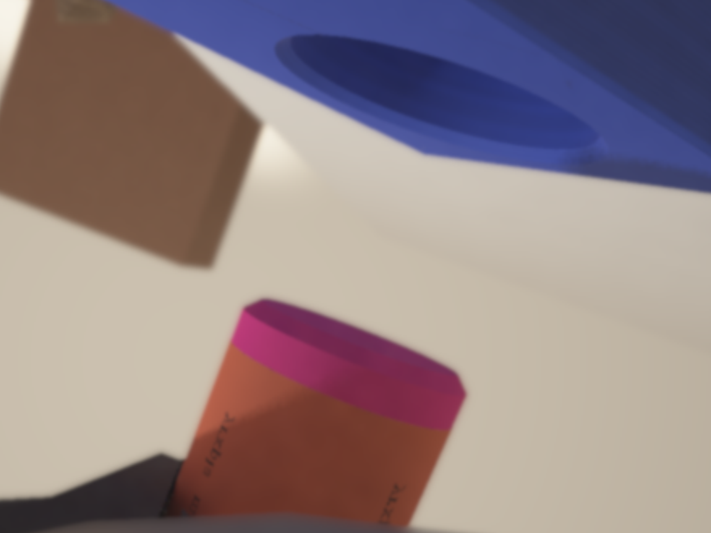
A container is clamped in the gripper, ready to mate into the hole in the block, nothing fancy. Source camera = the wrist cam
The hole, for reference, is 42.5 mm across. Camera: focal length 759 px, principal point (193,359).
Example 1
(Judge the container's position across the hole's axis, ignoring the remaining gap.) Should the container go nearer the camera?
No
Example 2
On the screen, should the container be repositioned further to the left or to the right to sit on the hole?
It should be repositioned further to the left.
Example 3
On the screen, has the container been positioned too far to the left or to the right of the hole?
It has been positioned too far to the right.
